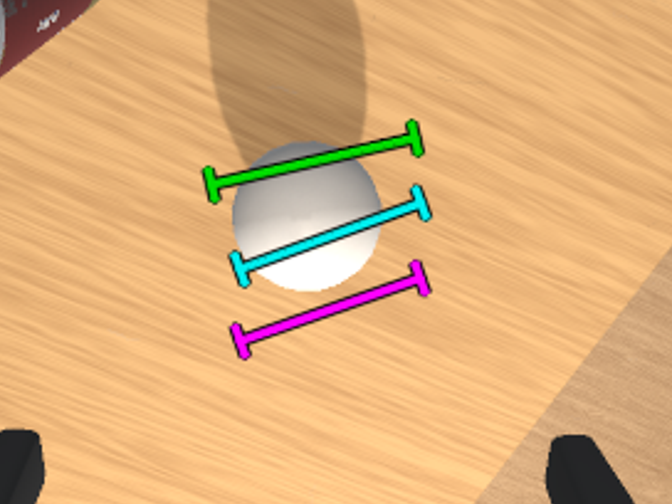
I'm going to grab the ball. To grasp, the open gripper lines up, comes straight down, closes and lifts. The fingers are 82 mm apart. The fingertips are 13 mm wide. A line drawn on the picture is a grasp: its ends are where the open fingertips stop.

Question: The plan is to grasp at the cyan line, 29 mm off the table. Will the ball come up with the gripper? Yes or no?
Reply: Yes
